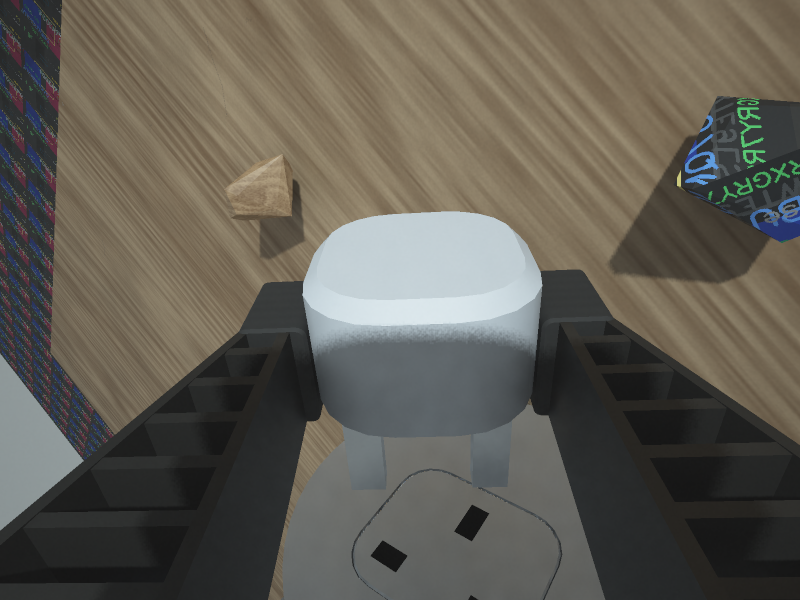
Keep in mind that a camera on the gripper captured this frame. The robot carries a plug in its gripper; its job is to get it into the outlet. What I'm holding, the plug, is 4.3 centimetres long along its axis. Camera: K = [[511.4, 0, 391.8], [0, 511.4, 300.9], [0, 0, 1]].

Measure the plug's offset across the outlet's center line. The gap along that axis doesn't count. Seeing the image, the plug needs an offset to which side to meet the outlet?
The right

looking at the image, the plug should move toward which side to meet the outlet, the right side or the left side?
the right side

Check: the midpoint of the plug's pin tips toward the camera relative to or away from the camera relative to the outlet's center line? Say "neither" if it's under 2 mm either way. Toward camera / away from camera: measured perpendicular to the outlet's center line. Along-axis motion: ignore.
Away

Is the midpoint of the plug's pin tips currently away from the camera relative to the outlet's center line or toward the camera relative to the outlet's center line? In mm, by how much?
Away, 5.5 mm

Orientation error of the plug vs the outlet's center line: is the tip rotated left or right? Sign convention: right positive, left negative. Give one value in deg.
0

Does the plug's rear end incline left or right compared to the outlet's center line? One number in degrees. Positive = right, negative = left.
0

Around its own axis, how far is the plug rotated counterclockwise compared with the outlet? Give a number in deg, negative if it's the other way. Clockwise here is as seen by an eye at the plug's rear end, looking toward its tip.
34

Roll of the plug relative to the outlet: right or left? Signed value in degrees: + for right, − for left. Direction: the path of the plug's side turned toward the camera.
34

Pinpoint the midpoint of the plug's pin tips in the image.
(427, 443)

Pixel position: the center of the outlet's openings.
(455, 547)

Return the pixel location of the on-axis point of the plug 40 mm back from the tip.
(419, 265)

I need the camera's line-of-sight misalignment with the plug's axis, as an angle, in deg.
44 deg

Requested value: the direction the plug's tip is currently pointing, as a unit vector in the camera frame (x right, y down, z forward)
[0.06, 0.86, 0.50]

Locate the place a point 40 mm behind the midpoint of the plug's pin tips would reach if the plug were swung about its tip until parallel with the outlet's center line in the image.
(420, 265)

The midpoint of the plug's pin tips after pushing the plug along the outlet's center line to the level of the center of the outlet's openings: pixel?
(430, 525)
